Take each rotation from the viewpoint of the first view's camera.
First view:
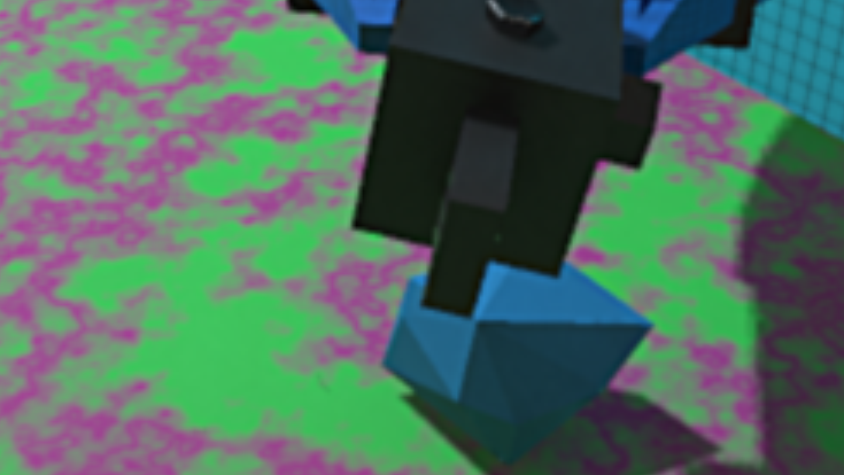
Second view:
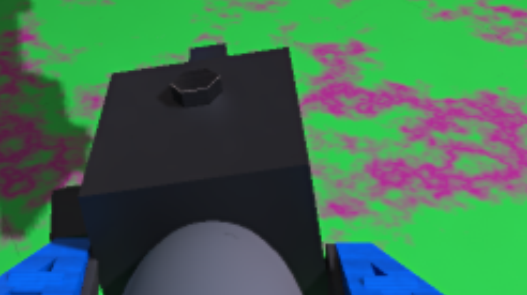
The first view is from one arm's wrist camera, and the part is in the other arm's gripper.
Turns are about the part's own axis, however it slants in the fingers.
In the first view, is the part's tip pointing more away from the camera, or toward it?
Toward
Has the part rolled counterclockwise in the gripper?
No
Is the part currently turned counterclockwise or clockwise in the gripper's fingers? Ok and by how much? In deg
10 degrees clockwise
